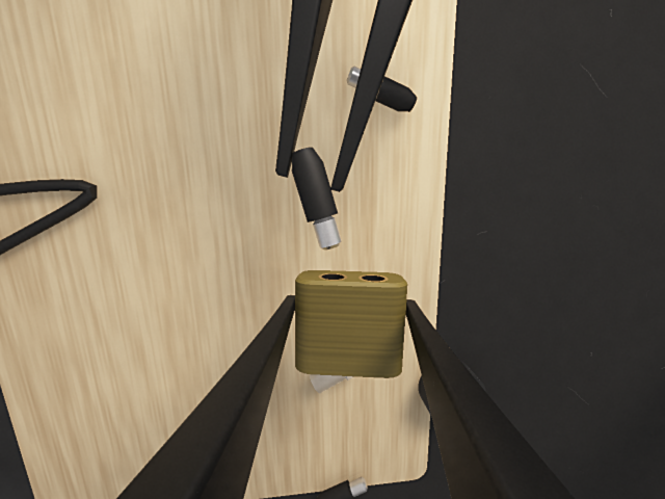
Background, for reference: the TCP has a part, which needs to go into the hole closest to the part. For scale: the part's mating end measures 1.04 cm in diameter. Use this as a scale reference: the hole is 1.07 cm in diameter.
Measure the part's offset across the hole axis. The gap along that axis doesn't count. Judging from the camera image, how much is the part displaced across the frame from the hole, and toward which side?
0.9 mm toward the left
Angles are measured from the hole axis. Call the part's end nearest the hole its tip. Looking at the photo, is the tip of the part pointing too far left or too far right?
It's pointing too far right.
